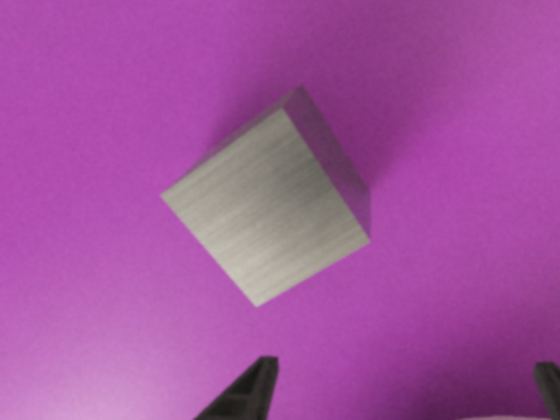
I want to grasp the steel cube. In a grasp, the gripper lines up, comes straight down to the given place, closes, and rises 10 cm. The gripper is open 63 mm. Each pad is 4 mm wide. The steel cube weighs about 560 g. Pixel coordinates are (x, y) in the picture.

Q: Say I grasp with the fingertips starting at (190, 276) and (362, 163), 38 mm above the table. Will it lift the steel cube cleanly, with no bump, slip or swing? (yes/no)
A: yes
